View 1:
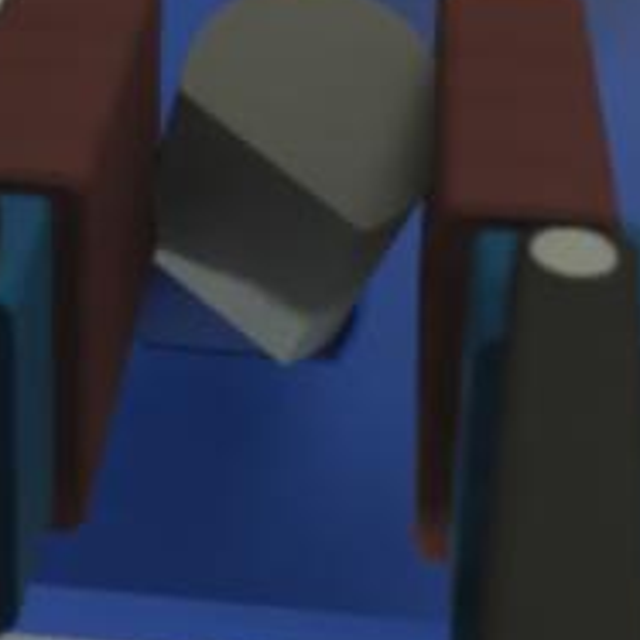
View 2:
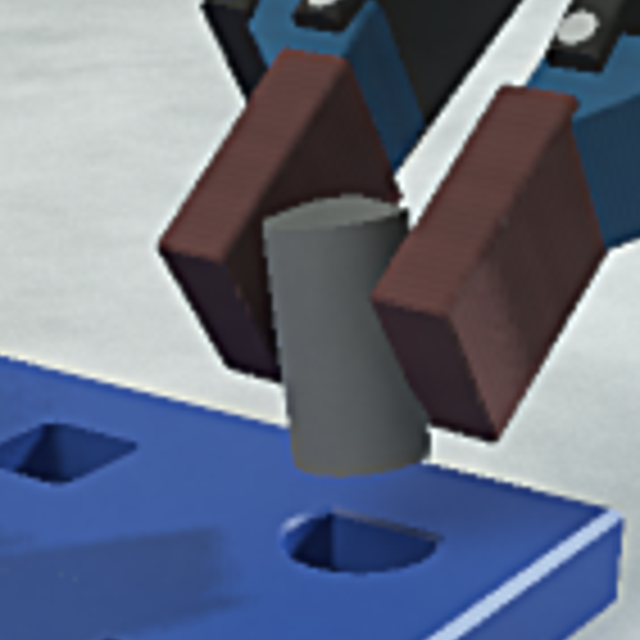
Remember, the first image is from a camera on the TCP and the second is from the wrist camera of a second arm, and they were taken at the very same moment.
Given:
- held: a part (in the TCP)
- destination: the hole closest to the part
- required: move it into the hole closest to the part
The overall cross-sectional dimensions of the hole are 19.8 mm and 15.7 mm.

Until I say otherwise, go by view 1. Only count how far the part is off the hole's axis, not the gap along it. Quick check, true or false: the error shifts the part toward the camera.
True
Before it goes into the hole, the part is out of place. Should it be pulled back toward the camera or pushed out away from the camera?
Pushed out
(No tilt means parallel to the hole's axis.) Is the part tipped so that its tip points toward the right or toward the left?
Its tip points toward the left.
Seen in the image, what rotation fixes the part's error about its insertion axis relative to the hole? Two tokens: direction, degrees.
anticlockwise 31.6
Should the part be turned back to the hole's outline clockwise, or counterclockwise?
counterclockwise
